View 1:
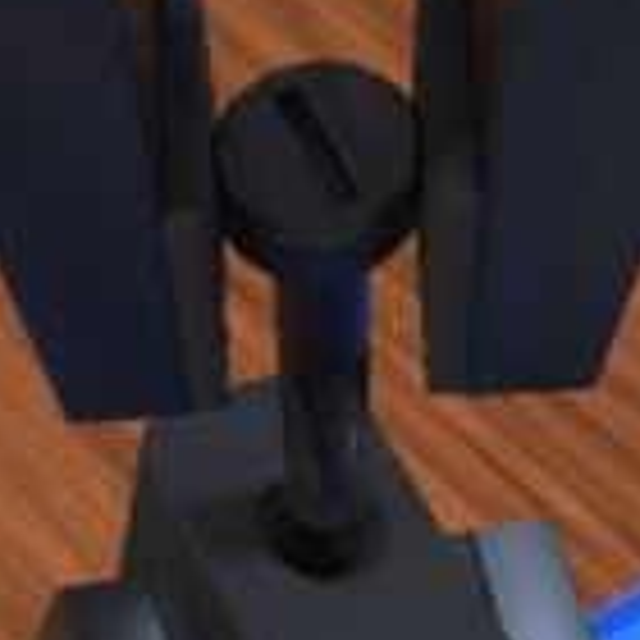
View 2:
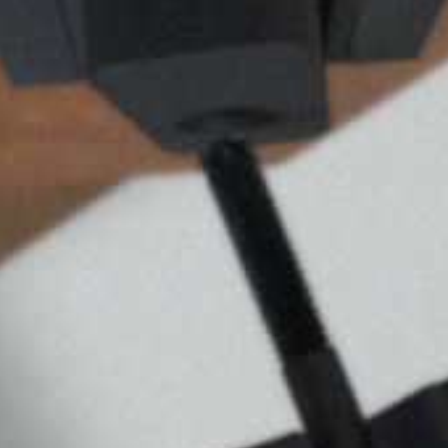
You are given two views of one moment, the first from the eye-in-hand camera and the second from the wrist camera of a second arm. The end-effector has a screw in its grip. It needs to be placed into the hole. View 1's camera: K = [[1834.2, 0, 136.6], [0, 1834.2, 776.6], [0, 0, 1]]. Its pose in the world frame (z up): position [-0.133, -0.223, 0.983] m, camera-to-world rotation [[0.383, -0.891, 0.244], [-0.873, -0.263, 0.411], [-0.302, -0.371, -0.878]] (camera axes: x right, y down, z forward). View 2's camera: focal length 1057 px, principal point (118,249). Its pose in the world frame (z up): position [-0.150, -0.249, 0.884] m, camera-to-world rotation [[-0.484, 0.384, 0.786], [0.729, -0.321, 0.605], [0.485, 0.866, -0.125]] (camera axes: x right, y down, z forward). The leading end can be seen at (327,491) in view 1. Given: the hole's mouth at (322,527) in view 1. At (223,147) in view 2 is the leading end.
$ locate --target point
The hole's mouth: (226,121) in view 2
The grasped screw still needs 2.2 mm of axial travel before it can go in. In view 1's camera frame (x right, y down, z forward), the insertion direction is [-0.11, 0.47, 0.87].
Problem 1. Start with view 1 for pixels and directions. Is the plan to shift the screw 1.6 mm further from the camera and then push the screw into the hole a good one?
No. That move goes the wrong way. Tilt the screw's rear end 8.3 deg to the right and 15.9 deg further from the camera, pivoting on its leading end. Move the screw 1.6 mm nearer to the camera. Then slide it straight in.

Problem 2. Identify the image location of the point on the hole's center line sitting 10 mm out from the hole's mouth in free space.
(350,442)

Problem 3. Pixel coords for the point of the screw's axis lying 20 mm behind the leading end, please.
(323,358)

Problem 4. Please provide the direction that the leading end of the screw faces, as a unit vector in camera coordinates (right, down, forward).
[0.11, 0.28, 0.95]

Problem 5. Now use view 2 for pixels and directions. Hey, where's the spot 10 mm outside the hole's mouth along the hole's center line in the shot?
(235,221)

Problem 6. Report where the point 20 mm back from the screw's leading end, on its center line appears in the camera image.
(297,332)

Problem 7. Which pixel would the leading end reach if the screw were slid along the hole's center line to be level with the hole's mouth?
(221,125)

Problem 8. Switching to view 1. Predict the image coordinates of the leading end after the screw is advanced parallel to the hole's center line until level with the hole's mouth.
(321,509)
